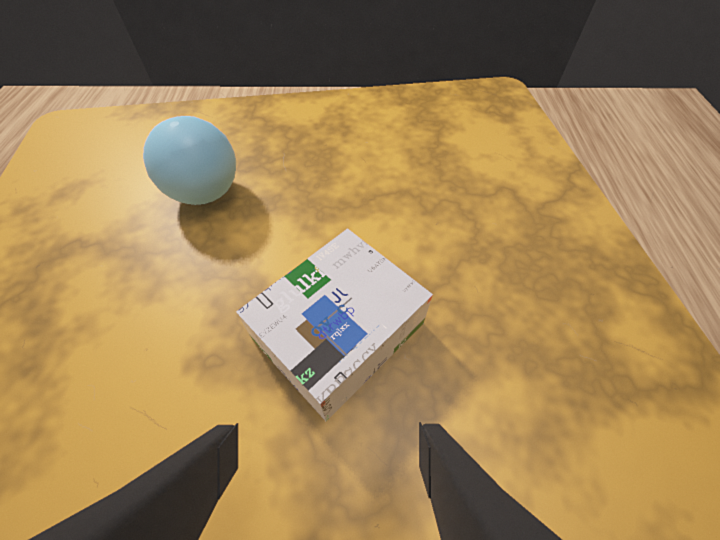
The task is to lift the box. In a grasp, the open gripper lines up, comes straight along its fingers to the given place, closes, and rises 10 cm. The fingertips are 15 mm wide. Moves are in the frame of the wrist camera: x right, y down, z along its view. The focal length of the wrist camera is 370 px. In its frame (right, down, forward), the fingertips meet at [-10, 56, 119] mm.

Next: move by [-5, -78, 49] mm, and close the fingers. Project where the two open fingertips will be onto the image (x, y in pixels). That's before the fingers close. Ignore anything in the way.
[263, 222] and [391, 221]

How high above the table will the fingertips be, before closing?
61 mm

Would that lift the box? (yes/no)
no
